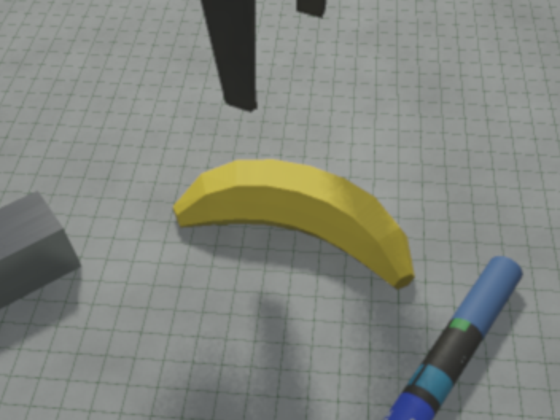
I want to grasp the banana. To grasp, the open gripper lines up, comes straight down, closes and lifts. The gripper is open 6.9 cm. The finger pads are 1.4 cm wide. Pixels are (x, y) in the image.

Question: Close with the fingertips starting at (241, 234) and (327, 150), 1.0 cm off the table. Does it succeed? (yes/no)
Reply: yes
